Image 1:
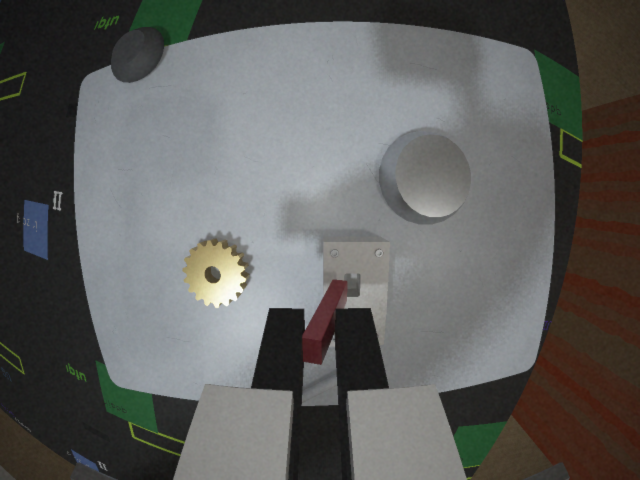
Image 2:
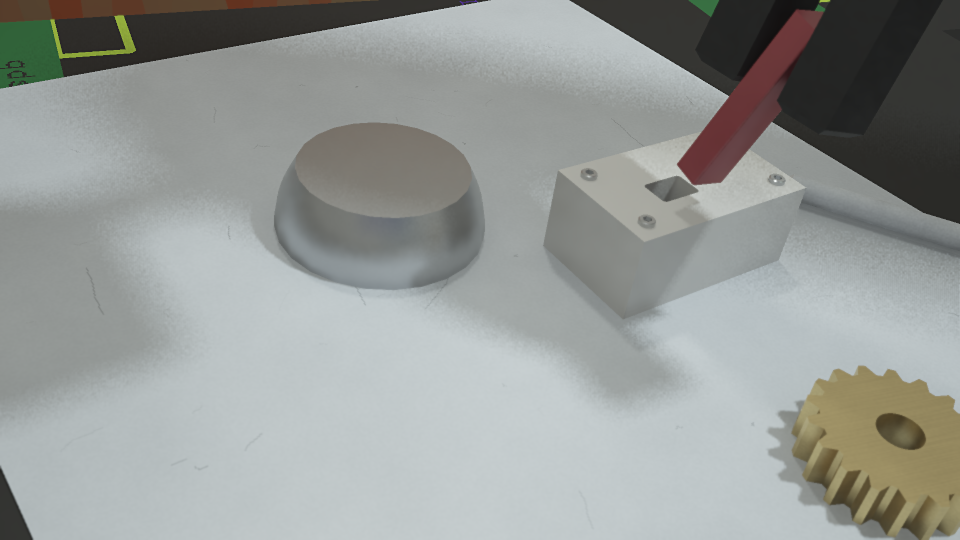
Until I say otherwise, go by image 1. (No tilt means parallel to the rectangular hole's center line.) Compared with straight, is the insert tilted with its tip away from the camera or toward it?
It's tilted with its tip toward the camera.

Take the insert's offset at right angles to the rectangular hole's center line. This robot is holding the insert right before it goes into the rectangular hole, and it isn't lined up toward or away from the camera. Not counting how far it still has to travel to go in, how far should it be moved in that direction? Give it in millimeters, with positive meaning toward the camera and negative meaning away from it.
-2.0 mm

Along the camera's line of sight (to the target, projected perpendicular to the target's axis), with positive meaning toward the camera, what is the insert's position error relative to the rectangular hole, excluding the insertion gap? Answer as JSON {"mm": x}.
{"mm": 2.0}

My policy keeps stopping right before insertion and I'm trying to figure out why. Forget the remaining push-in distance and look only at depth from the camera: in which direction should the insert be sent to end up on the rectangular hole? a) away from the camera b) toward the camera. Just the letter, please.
a

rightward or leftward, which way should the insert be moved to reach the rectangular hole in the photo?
rightward

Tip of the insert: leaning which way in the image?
Right

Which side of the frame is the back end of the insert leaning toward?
Left
